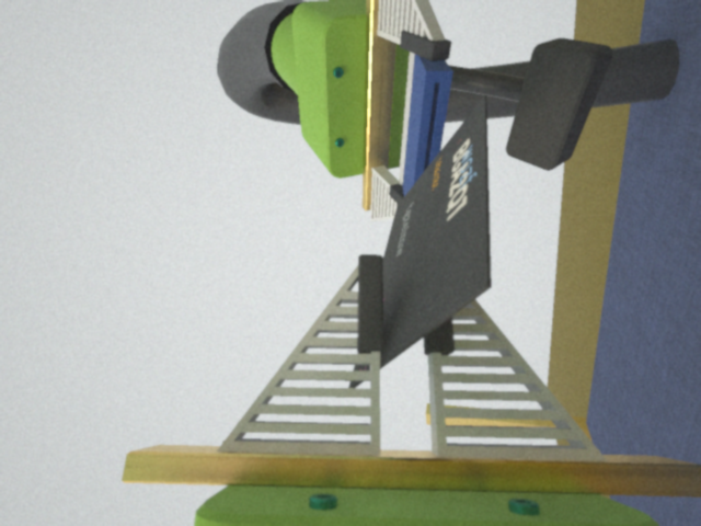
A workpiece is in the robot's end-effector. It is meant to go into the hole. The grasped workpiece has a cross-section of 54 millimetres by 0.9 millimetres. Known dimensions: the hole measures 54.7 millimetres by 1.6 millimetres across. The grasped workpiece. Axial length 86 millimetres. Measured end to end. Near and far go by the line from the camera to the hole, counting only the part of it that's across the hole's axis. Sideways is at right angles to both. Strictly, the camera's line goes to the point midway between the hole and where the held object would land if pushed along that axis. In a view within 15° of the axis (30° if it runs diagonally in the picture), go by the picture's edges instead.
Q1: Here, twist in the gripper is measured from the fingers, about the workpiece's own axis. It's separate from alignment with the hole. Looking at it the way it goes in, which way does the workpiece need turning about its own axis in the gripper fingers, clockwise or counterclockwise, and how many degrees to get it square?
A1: 27.4° counterclockwise
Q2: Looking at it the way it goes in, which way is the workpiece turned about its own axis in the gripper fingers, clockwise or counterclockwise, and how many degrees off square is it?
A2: 27.4° clockwise
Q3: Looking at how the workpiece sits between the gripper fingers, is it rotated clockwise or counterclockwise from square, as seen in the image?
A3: Clockwise
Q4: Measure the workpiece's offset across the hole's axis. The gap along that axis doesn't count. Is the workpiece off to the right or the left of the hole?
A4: It's off to the right.
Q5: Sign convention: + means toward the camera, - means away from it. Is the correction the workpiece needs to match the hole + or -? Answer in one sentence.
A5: The correction is -.
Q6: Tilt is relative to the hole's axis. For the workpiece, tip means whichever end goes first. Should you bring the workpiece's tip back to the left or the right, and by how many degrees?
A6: The left, 13.0°
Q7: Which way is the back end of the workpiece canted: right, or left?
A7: It's canted left.
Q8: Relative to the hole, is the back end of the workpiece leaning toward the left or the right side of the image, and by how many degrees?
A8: Toward the left side, 13.0 degrees
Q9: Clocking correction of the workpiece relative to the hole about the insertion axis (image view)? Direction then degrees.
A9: CCW 27.9 deg
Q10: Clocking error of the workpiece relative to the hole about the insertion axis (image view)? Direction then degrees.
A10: CW 27.9 deg
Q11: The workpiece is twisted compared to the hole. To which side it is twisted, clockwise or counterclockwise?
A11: Clockwise
